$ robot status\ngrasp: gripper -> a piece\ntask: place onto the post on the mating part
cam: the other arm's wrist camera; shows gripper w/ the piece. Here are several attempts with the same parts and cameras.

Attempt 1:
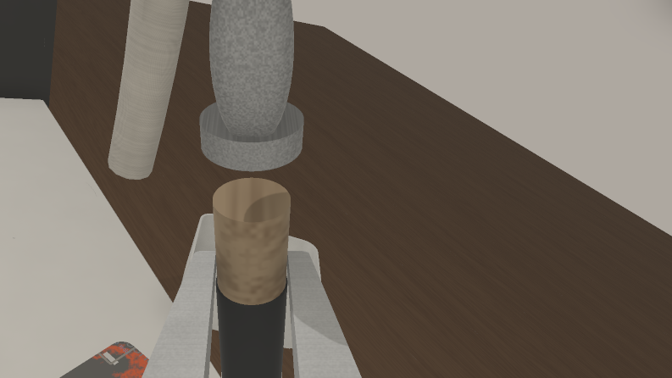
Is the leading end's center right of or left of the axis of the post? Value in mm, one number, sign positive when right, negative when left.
0.0

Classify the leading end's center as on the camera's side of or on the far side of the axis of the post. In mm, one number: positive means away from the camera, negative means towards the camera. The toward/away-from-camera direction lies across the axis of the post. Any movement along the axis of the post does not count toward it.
0.0

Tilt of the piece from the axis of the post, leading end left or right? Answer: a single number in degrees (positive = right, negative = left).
0

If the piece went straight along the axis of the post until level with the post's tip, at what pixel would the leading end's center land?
[251, 198]

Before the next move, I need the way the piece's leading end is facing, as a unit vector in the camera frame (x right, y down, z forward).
[0.00, 0.77, 0.64]

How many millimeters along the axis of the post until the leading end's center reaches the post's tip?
18.2 mm

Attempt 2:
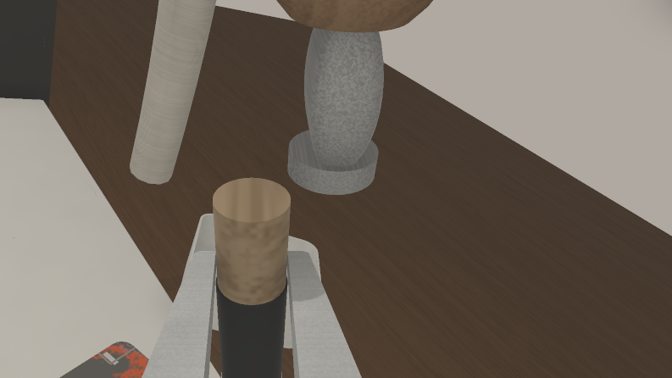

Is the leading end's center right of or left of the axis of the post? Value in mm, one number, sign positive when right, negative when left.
24.4

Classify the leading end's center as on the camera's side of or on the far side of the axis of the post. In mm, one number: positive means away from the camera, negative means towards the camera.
18.1

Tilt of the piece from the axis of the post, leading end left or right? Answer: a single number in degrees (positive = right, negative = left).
0

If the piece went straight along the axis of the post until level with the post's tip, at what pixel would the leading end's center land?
[330, 171]

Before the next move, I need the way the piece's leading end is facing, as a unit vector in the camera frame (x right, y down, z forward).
[0.00, 0.77, 0.64]

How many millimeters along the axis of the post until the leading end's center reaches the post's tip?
0.2 mm

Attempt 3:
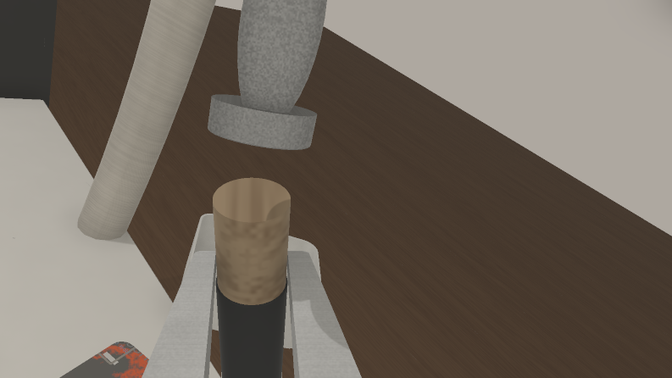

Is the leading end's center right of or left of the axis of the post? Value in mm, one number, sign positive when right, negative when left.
2.1

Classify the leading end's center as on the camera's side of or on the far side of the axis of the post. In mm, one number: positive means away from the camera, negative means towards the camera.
-2.8

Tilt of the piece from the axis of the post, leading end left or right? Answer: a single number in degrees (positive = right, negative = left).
-9

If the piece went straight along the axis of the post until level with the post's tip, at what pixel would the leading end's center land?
[258, 204]

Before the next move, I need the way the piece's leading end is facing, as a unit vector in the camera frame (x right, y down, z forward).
[-0.16, 0.91, 0.37]

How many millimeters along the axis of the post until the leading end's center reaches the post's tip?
22.4 mm
